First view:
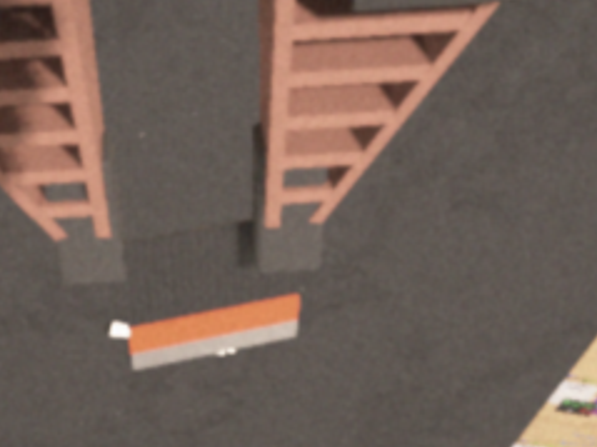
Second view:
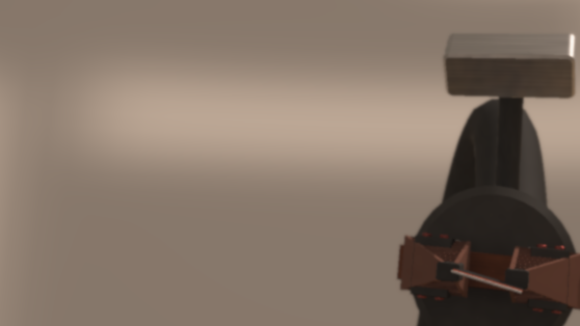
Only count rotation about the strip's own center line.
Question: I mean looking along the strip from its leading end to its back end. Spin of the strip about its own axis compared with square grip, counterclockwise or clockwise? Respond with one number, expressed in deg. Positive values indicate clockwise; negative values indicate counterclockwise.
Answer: 10.7
